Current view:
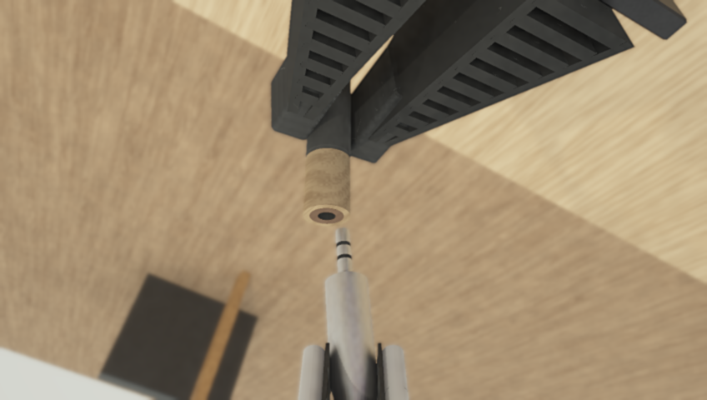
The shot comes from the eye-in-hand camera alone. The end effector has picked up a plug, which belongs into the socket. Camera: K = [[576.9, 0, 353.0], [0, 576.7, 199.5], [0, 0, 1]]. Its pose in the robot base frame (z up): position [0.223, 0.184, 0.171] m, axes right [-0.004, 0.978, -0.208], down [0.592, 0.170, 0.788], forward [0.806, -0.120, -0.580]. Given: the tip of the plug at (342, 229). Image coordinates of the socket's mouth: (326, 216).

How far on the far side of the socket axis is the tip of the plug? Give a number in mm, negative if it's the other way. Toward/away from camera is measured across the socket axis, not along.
6

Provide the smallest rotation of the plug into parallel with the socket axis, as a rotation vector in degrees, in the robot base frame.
[4, 7, -2]

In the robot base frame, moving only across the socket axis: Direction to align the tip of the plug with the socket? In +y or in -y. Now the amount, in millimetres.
-y, 3 mm

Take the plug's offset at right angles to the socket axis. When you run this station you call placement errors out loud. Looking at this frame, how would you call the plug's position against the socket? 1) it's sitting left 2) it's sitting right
2

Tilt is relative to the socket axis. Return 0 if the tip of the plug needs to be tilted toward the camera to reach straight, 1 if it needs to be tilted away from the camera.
0

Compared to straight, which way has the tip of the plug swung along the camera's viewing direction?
Away from the camera

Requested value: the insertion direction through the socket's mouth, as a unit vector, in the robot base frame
[-0.13, -0.21, -0.97]
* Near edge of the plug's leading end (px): (342, 226)
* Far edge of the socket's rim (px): (326, 220)
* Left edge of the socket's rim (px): (317, 215)
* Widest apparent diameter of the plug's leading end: 10 px
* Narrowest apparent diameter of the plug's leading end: 6 px
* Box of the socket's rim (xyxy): [317, 211, 335, 220]
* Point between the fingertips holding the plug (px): (353, 368)
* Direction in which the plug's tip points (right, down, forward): [-0.08, -0.81, 0.58]
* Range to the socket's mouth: 13.2 cm
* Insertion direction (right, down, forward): [0.00, -0.88, 0.48]

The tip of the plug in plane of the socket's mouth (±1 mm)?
Yes
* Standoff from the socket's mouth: 0 mm
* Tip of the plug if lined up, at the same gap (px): (326, 217)
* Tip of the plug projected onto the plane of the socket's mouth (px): (342, 228)
